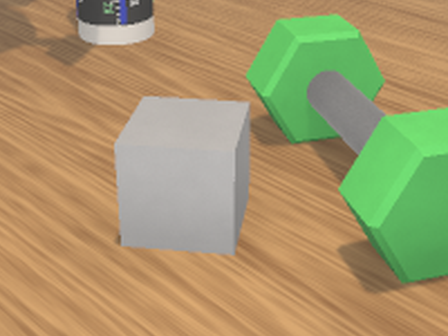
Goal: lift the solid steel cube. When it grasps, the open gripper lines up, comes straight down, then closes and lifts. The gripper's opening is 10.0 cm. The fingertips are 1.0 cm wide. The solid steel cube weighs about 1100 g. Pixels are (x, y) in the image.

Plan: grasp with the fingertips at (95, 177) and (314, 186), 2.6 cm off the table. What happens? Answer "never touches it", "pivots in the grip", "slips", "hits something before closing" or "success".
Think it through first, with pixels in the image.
Way in: clear.
The fingers overlap it by 2.5 cm from their tips.
Width at the pads: 5.1 cm
Once gripped, the pads press on it head-on.
Weight: about 1100 g
Center of mass: (187, 172), 0.9 cm horizontally from the middle of where it's gripped
The pads can hold that.
Answer: success
